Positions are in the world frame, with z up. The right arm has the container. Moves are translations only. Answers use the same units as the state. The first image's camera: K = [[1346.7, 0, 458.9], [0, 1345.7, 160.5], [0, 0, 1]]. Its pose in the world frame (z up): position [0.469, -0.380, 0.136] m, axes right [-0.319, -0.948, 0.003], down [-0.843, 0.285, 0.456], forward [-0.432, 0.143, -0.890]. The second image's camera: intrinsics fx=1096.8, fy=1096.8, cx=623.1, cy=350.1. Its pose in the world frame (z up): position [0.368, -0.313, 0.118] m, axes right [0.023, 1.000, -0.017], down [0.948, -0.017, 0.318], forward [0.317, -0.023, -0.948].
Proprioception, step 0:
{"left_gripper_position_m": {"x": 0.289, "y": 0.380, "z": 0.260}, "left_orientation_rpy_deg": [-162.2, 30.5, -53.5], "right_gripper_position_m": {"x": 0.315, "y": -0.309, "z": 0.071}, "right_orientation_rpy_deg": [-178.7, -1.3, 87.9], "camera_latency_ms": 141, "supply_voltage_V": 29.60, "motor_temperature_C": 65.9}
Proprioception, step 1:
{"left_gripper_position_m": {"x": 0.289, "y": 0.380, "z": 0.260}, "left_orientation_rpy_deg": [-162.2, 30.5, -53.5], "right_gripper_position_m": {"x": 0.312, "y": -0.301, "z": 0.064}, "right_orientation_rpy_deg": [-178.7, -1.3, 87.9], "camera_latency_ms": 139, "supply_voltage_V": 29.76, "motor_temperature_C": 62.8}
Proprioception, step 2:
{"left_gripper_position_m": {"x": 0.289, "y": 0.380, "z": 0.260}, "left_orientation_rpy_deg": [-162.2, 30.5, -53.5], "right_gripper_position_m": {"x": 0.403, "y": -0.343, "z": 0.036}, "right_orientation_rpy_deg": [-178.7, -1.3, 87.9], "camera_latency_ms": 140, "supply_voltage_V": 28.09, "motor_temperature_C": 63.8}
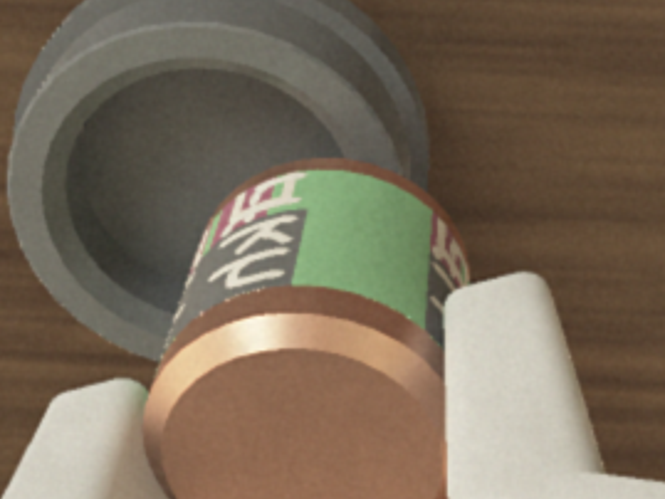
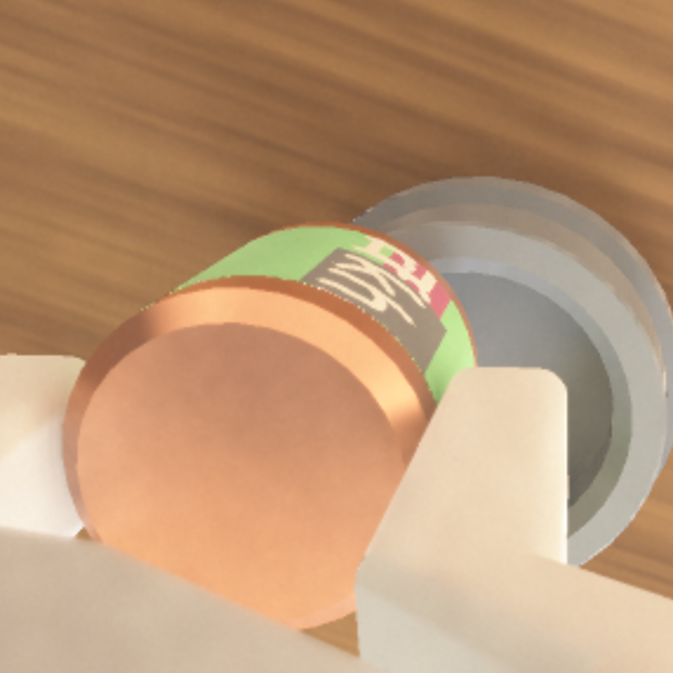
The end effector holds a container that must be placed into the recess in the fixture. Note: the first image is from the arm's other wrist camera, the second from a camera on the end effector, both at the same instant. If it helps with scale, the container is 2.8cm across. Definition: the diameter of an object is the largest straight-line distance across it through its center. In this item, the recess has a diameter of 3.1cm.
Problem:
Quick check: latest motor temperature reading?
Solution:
63.8 C

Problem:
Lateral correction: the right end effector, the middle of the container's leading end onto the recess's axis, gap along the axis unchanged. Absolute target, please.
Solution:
{"x": 0.412, "y": -0.331, "z": 0.036}
